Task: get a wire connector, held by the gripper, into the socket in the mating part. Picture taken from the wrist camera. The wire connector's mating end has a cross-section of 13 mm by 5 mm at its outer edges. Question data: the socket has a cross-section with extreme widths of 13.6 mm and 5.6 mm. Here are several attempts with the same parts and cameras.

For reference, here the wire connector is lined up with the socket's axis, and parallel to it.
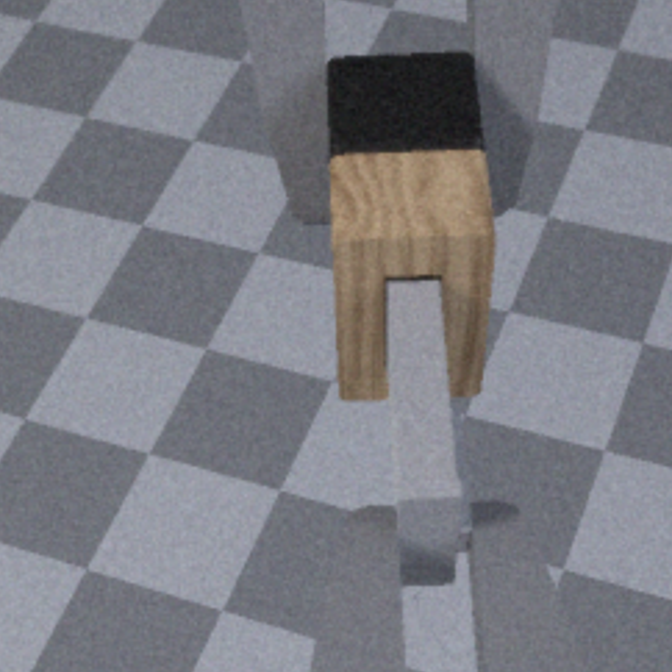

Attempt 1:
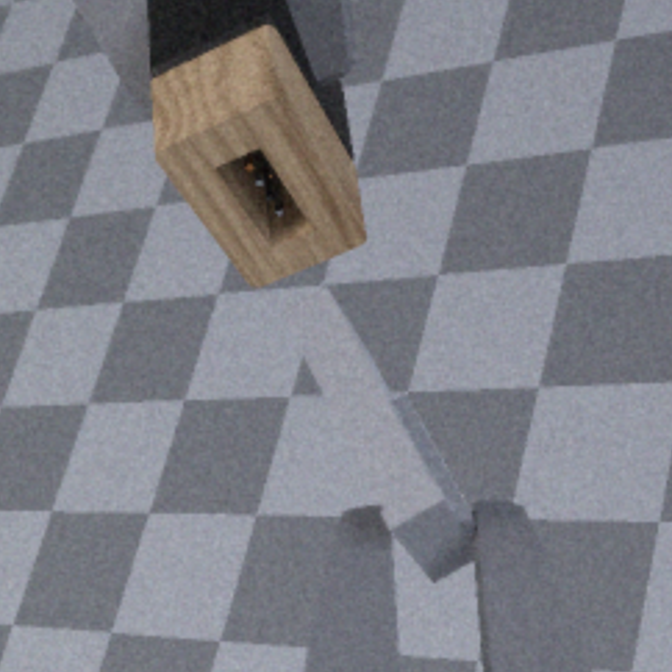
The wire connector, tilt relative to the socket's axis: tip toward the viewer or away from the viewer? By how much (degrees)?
4° toward
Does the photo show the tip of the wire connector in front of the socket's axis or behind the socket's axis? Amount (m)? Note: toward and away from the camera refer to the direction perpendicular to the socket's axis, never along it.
0.004 m in front
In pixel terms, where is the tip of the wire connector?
x=325, y=331
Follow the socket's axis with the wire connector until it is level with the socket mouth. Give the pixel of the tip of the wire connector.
x=303, y=164

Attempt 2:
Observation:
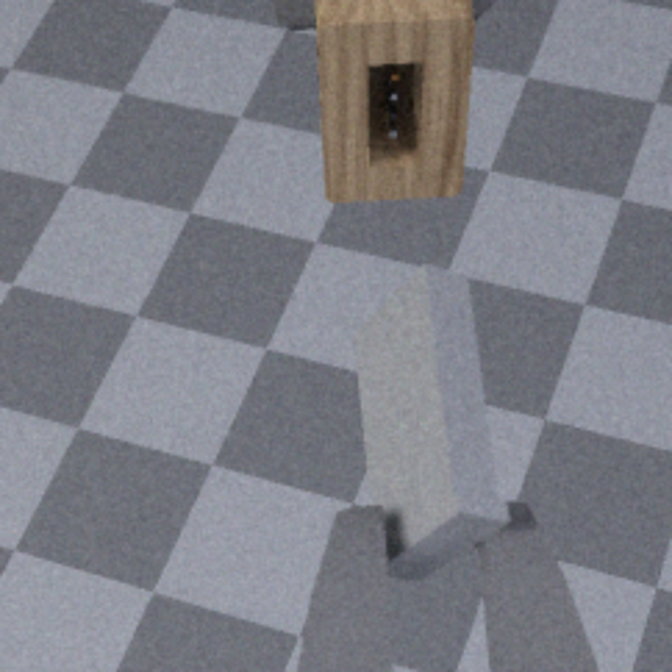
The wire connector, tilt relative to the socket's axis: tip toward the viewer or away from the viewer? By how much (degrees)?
6° toward
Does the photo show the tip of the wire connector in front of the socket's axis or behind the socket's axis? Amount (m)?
0.002 m behind
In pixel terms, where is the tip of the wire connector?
x=408, y=303
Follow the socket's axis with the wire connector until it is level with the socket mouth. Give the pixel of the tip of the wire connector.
x=393, y=134
